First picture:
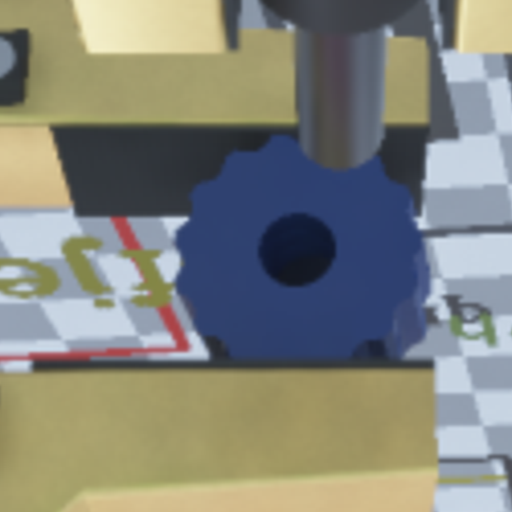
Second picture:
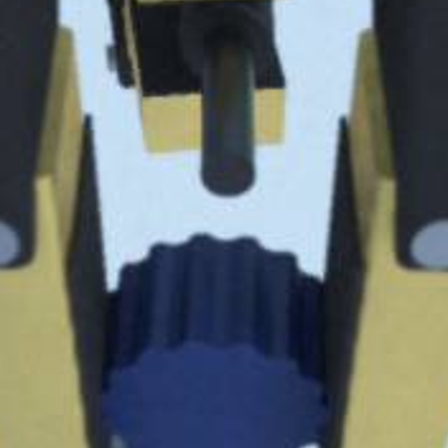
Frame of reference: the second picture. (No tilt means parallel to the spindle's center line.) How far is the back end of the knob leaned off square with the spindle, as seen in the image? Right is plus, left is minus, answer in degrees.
-2°
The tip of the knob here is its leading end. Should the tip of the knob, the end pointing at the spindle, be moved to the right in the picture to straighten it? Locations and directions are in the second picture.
No
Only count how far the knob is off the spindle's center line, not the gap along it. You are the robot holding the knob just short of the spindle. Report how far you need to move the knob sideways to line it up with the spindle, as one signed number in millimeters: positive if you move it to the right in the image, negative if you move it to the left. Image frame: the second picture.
+1.1 mm
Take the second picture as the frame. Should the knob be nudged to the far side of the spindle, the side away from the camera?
Yes
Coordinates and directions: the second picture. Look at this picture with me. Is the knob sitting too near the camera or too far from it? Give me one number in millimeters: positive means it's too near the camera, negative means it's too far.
+3.9 mm
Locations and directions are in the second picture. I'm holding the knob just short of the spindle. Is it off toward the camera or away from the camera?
It's off toward the camera.
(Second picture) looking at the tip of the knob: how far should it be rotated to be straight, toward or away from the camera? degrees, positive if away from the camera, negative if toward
+6°
